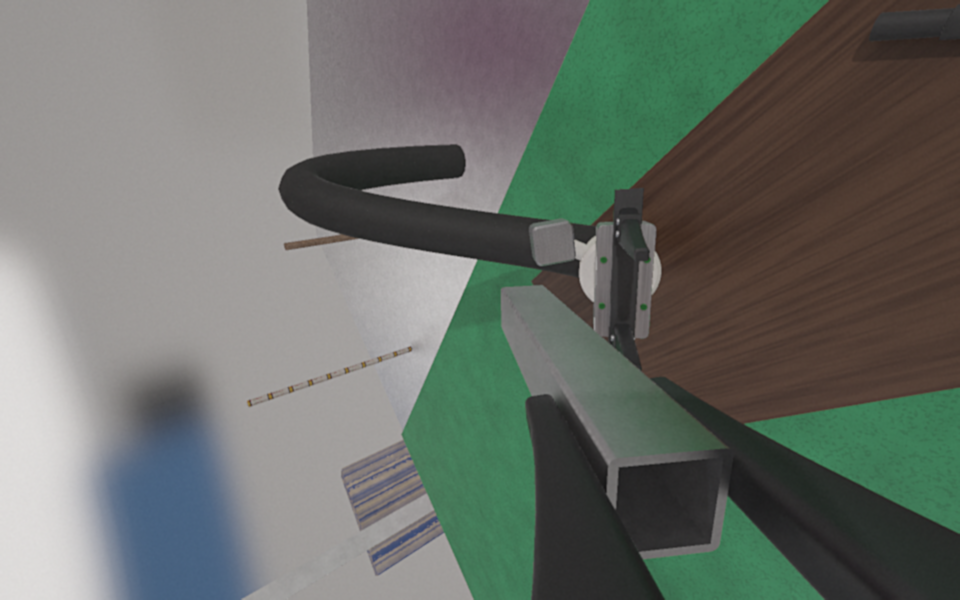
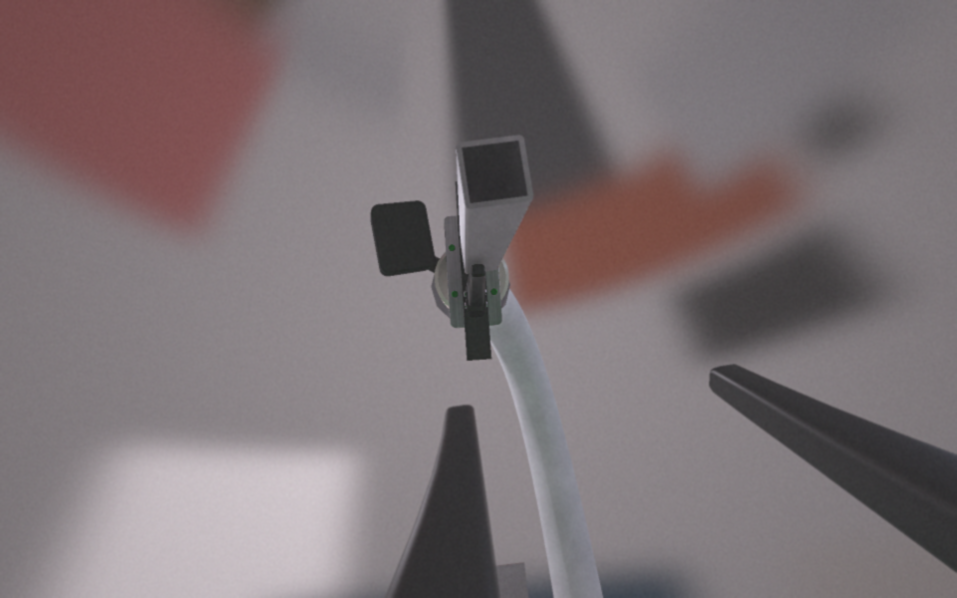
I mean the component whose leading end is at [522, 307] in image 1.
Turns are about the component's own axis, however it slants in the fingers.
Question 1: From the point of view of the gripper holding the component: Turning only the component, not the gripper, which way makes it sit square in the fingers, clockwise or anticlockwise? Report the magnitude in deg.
Anticlockwise, 5 degrees
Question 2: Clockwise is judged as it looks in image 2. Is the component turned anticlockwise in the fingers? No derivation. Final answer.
Yes
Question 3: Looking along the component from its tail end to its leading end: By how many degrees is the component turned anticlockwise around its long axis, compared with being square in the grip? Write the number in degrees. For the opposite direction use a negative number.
-5
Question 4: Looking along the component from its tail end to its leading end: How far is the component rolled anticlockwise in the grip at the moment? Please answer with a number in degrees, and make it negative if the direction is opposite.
-5
